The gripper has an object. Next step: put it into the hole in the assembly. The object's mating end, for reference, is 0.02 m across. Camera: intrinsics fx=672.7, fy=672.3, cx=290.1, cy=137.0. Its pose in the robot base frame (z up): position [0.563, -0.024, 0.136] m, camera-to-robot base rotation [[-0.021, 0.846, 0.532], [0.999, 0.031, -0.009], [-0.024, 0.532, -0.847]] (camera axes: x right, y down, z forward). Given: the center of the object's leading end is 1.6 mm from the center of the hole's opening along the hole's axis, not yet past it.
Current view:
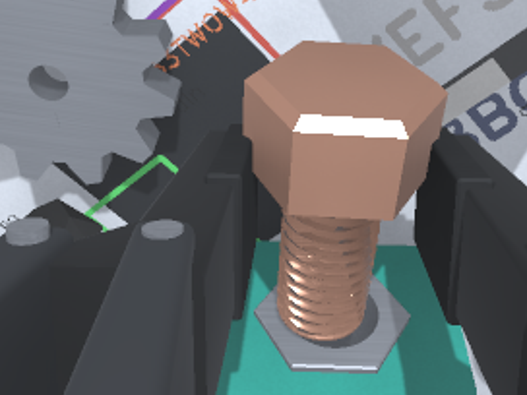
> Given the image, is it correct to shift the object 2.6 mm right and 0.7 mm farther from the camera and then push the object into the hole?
No. Swing the object's rear end 2° left, pivoting on its leading end. Then make that move, and push it straight in.
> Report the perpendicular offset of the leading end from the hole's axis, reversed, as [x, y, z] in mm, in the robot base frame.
[0.0, 2.7, -0.5]
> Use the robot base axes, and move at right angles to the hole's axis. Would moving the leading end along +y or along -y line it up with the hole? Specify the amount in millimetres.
+y, 2.7 mm
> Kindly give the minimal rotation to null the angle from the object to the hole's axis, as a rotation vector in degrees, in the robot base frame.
[0, -1, 2]
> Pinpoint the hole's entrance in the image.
(332, 311)
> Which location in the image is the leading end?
(320, 307)
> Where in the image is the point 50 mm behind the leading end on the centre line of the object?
(343, 115)
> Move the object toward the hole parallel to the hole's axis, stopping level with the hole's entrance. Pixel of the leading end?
(320, 312)
